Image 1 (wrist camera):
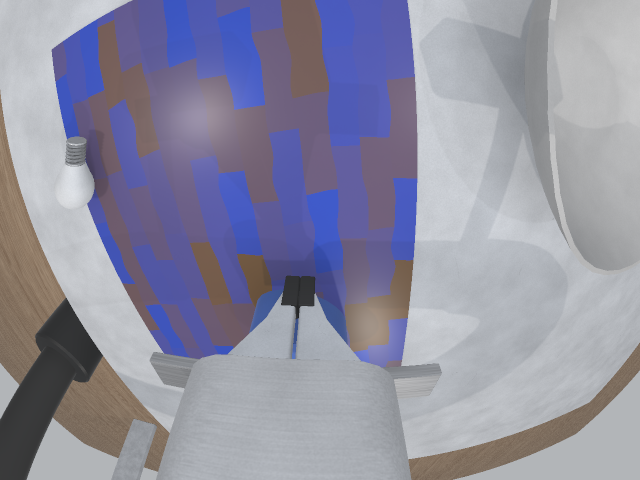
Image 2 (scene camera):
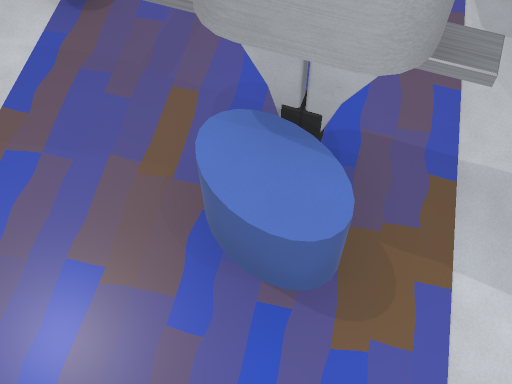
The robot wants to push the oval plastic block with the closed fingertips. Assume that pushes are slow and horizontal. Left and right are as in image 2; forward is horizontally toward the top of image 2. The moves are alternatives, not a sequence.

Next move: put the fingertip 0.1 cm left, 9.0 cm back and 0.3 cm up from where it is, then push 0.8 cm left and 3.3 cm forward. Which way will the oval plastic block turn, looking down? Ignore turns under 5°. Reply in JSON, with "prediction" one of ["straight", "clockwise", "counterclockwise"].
{"prediction": "straight"}

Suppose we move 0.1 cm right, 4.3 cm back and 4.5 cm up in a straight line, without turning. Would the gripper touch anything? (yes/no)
yes

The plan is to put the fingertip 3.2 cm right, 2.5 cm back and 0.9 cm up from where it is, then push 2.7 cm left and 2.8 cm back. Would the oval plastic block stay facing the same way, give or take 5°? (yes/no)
no

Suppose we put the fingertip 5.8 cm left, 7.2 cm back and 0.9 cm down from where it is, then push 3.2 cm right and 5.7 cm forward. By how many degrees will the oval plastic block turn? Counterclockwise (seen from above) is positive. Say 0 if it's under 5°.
-36

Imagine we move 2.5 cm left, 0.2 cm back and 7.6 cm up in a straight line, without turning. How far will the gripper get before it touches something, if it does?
All the way

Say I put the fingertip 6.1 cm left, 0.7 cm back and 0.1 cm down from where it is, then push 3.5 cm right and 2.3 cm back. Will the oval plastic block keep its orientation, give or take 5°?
Yes

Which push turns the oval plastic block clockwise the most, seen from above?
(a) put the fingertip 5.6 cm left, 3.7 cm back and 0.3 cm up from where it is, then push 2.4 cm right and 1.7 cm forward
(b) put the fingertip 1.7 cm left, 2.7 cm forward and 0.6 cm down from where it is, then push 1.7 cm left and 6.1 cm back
(a)

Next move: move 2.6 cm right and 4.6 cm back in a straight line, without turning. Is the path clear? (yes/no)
no

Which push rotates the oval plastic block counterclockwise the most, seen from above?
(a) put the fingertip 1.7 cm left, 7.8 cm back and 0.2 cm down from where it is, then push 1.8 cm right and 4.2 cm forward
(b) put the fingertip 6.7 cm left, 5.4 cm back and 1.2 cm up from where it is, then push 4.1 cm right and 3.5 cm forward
(a)

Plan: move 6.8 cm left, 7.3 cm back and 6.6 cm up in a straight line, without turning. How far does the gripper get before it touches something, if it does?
About 1.3 cm
